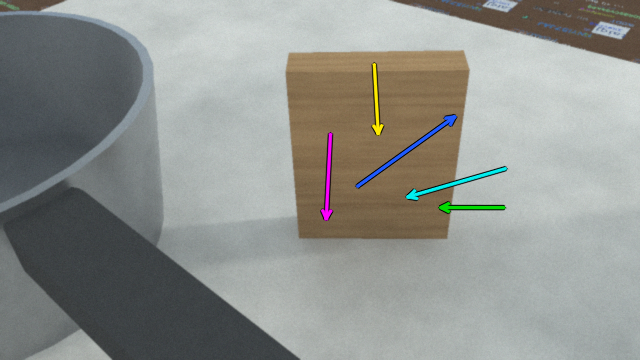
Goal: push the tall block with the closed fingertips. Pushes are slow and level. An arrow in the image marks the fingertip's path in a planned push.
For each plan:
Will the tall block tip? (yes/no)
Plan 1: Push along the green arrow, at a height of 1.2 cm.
no
